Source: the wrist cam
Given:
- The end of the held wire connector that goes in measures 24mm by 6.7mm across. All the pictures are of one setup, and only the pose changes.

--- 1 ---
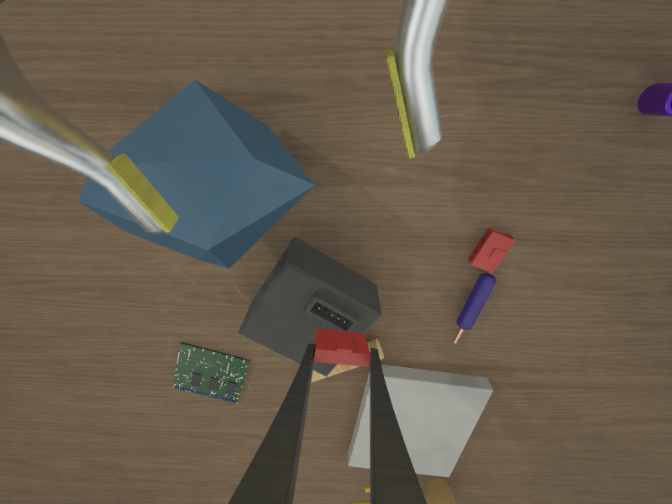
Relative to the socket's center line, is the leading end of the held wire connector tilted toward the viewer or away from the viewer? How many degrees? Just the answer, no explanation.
away, 2°
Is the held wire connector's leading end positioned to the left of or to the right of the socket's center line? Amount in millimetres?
right, 4.3 mm
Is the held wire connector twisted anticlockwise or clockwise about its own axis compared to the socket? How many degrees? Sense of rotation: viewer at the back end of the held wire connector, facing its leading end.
anticlockwise, 22°
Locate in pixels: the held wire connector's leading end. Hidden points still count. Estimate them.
(339,335)

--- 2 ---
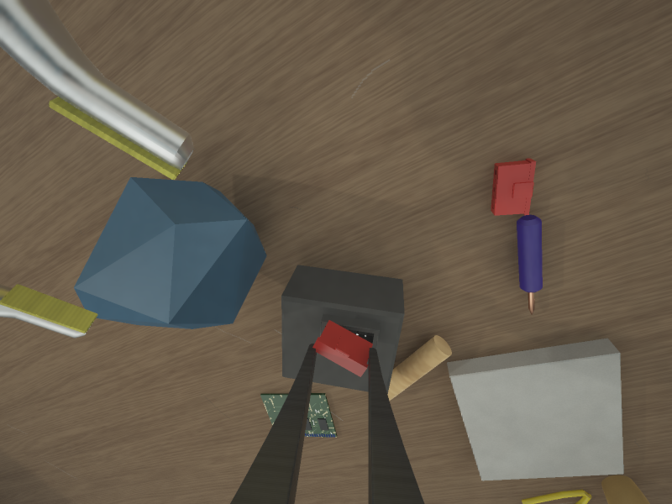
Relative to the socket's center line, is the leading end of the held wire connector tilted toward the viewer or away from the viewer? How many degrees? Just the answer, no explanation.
toward, 2°
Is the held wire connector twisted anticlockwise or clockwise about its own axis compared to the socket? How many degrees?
clockwise, 18°
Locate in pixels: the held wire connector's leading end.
(348,335)
